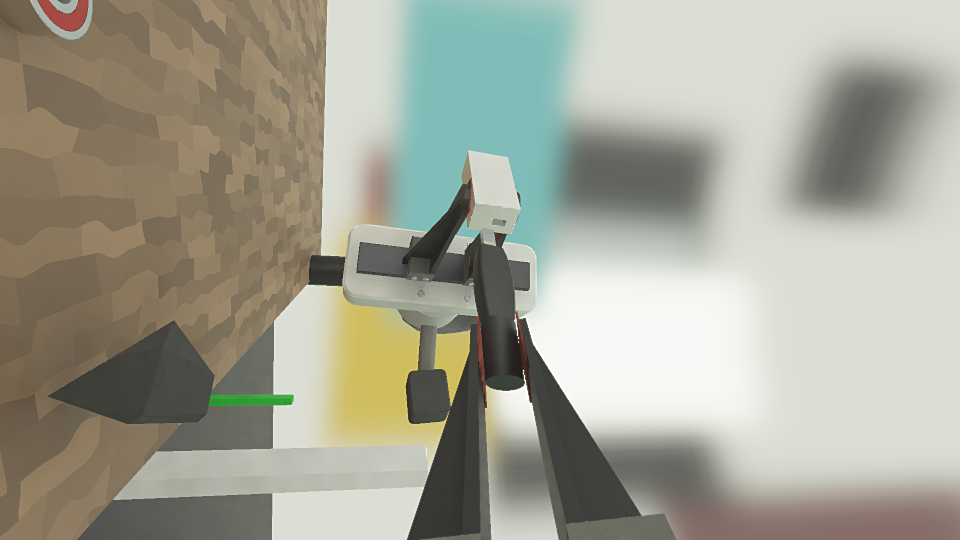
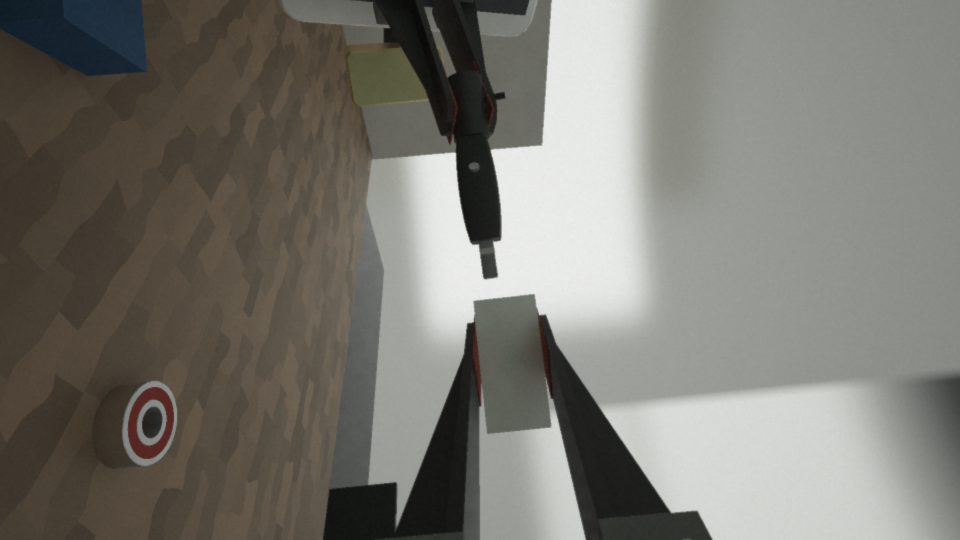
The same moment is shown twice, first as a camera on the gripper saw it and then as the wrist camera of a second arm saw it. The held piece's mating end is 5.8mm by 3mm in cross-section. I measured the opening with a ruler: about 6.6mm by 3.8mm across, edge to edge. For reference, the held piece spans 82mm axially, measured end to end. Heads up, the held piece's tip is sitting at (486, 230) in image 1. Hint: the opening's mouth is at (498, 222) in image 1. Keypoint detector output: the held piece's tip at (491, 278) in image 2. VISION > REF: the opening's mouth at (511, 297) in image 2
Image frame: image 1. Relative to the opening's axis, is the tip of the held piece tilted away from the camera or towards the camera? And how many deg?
1° away
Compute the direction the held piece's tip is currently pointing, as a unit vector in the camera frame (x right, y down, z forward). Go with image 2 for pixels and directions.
[0.13, 0.98, -0.15]
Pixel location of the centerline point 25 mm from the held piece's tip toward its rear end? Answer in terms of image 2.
(482, 214)
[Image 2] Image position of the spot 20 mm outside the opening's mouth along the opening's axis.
(505, 244)
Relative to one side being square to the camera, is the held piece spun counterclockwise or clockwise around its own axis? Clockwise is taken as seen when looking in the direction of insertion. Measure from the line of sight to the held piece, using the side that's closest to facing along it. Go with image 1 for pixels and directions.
clockwise
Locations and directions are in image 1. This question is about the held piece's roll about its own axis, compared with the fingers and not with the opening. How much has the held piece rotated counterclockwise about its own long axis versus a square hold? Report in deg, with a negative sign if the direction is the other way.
-24
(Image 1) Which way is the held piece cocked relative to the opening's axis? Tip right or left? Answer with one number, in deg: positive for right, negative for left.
1
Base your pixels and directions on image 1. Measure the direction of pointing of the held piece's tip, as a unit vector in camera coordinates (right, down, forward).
[-0.07, -0.70, 0.71]
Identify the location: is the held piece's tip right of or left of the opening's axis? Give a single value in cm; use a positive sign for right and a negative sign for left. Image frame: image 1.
-0.62
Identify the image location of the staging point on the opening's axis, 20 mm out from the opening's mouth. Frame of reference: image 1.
(503, 250)
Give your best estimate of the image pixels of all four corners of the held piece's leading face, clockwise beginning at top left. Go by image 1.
(482, 227), (492, 229), (491, 234), (480, 231)
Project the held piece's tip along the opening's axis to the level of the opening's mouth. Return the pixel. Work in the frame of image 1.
(485, 220)
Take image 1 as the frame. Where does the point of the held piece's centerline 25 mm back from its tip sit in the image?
(491, 268)
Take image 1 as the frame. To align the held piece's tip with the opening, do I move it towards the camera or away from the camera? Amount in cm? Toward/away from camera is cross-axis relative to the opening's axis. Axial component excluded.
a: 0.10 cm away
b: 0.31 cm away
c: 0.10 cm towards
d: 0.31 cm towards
b
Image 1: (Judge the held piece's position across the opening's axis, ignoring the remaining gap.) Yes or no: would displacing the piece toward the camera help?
No
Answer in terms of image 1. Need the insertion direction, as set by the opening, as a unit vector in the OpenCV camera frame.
[-0.09, -0.70, 0.70]
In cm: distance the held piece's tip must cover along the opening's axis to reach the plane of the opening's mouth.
0.79 cm
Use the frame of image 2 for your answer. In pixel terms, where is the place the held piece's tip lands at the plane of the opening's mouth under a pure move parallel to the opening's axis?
(493, 299)
